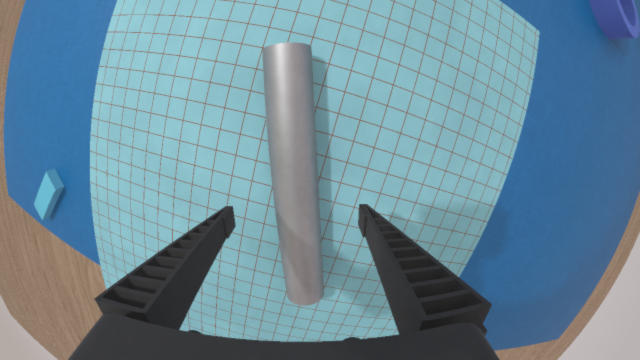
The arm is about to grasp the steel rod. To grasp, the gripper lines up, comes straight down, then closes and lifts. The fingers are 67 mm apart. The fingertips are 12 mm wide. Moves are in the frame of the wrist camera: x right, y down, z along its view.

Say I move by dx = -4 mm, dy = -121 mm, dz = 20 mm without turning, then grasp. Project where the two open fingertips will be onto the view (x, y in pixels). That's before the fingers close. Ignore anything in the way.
[247, 34] and [344, 31]

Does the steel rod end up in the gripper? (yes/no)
no
